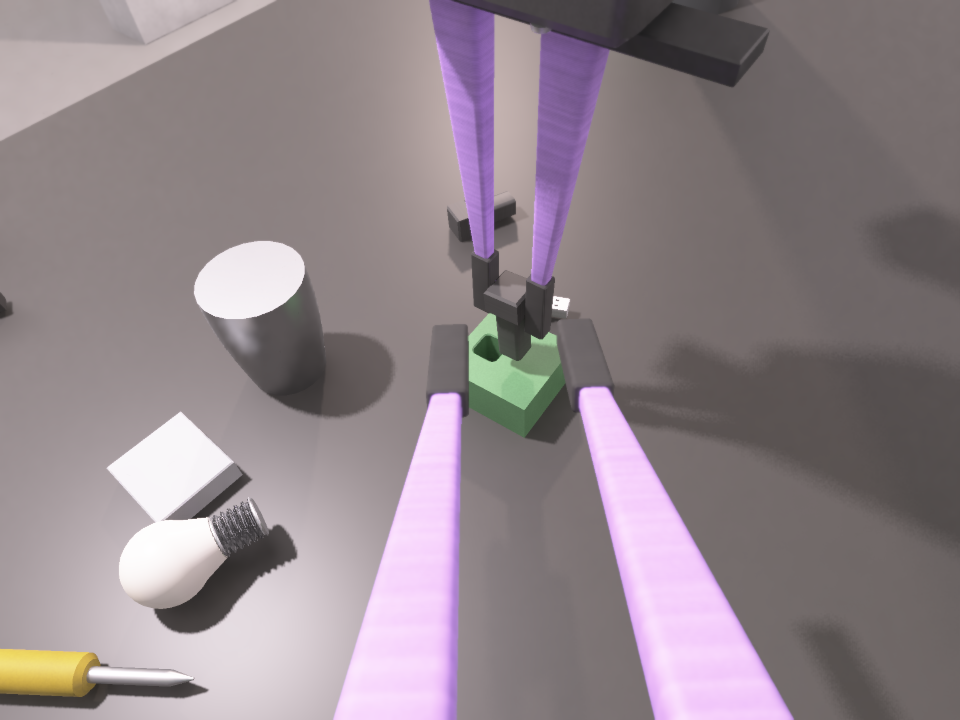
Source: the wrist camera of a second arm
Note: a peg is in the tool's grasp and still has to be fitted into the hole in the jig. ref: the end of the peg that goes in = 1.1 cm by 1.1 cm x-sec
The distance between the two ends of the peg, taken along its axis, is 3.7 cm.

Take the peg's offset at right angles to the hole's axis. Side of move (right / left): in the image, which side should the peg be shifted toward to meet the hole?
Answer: Left
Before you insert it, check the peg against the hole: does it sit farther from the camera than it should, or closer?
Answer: Closer
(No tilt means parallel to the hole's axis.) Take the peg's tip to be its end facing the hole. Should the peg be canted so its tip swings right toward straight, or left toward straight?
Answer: Left
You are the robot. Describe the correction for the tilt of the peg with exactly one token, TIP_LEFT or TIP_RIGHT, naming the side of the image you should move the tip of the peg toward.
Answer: TIP_LEFT
